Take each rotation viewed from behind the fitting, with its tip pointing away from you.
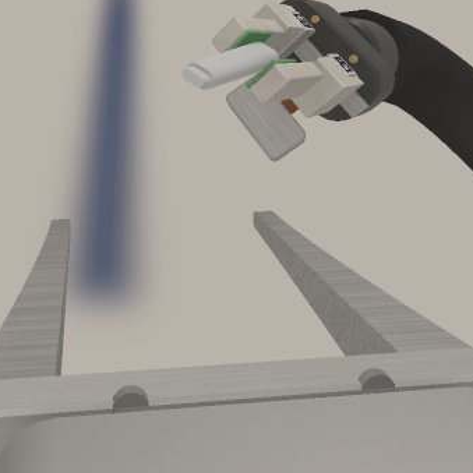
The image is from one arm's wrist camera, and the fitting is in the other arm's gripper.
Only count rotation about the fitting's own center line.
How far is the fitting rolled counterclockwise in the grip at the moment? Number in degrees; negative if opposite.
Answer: -19
